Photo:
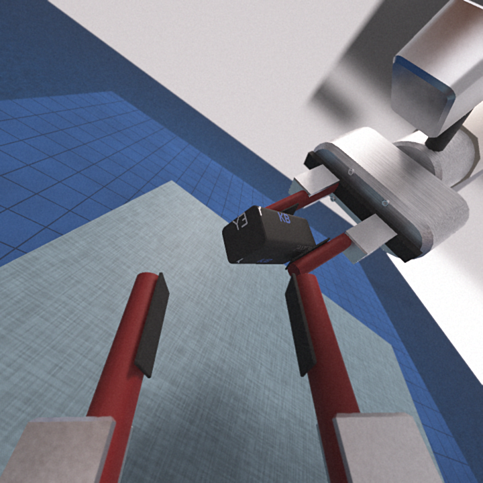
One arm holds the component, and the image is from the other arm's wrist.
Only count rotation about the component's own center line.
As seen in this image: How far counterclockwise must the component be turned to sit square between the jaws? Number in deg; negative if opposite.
16

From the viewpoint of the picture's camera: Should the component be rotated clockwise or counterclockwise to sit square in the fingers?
Counterclockwise

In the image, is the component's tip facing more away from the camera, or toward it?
Toward

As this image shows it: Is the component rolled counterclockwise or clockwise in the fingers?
Clockwise
